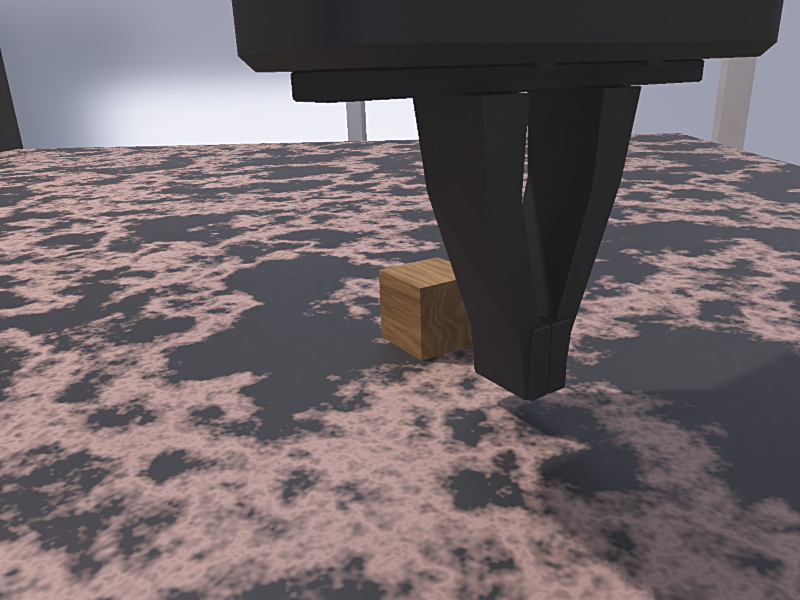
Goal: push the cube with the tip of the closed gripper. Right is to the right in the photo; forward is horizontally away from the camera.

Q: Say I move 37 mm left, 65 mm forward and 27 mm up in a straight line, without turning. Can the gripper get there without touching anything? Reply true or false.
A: false
